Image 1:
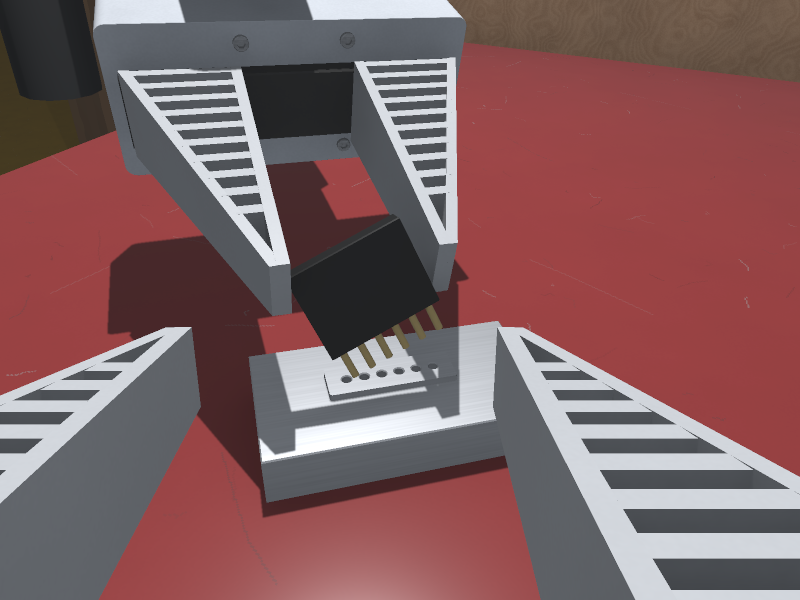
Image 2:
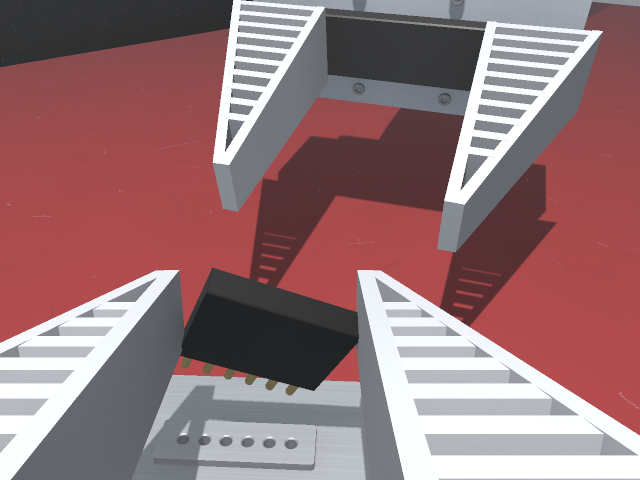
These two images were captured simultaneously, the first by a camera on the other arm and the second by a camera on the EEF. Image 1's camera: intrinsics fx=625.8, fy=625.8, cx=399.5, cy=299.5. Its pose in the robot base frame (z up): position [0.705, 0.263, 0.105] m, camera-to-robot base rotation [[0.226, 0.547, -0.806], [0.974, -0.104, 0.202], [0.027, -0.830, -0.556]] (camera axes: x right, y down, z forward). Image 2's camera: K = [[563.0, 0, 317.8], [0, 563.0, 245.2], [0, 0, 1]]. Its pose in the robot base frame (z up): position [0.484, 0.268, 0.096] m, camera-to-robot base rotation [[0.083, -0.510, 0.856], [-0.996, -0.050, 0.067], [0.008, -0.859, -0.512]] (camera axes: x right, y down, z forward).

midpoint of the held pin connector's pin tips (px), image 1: (397, 351)
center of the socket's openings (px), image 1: (390, 372)
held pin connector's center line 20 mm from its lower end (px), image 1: (363, 288)
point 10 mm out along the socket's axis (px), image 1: (391, 344)
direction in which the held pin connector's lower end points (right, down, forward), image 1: [0.43, 0.82, 0.37]
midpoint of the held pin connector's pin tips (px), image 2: (238, 378)
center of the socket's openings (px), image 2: (236, 441)
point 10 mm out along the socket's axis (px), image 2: (233, 410)
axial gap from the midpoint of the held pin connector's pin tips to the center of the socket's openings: 13 mm
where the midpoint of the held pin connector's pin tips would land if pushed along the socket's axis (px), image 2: (241, 417)
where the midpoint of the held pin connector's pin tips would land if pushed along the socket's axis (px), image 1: (396, 388)
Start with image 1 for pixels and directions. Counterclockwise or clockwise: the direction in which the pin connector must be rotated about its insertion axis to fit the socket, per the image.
clockwise
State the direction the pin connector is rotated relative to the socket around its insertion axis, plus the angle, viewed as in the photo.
counterclockwise, 3°
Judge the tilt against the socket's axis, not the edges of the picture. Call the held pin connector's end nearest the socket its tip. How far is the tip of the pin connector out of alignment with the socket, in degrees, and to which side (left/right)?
27 degrees, right
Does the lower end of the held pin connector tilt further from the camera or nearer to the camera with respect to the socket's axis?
nearer
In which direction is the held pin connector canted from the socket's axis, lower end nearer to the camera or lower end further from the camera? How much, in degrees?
9 deg nearer
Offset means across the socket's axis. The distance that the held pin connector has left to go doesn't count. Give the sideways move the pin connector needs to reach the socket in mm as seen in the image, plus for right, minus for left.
-2 mm
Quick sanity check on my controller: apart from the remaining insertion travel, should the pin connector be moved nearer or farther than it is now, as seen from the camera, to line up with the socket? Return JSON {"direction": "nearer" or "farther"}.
{"direction": "farther"}
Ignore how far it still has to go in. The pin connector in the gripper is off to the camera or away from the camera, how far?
To the camera, 7 mm.
